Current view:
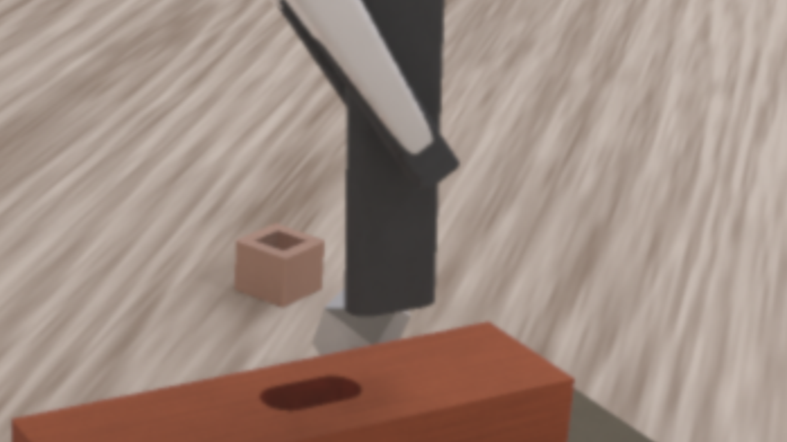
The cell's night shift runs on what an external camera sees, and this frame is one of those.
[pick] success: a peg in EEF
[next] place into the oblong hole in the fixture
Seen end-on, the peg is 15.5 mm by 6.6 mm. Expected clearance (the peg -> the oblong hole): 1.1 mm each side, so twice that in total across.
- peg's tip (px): [389, 303]
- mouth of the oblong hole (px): [311, 392]
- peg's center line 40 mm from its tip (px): [394, 70]
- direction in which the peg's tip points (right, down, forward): [0.03, 0.92, 0.39]
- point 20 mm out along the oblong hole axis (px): [318, 279]
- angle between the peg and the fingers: 33°
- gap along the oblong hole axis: 11.9 mm
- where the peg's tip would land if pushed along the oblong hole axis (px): [384, 369]
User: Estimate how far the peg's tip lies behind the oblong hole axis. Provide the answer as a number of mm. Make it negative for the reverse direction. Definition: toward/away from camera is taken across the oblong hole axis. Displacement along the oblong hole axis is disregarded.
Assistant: 10.6
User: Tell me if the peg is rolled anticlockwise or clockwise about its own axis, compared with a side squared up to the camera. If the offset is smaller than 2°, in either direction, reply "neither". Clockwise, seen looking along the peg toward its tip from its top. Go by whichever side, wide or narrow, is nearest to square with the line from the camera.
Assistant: anticlockwise
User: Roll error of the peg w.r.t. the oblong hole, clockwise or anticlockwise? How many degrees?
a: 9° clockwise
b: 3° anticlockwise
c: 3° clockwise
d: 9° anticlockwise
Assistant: a
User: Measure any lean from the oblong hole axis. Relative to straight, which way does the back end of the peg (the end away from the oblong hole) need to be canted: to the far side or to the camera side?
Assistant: Far side
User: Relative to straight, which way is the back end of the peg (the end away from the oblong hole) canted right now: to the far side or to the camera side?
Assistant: Camera side
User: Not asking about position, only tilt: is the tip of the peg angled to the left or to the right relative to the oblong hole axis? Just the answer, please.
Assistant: right
